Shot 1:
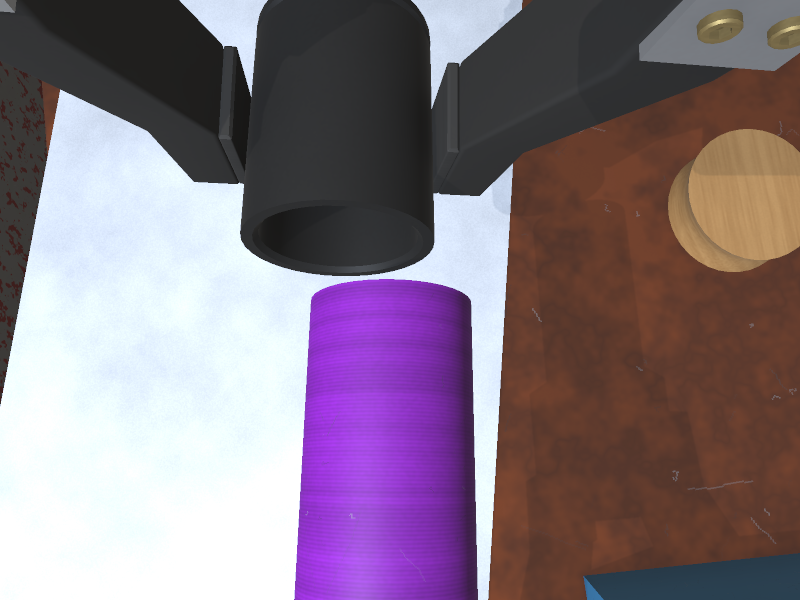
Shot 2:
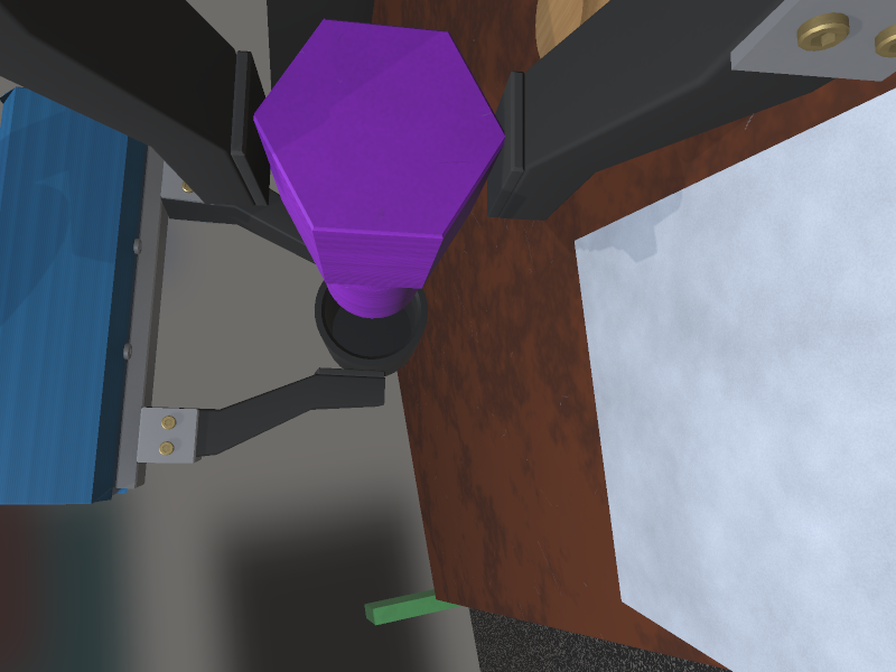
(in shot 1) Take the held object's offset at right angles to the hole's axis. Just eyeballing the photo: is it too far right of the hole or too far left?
It's too far right.

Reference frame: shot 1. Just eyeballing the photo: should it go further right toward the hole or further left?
It should go further left.
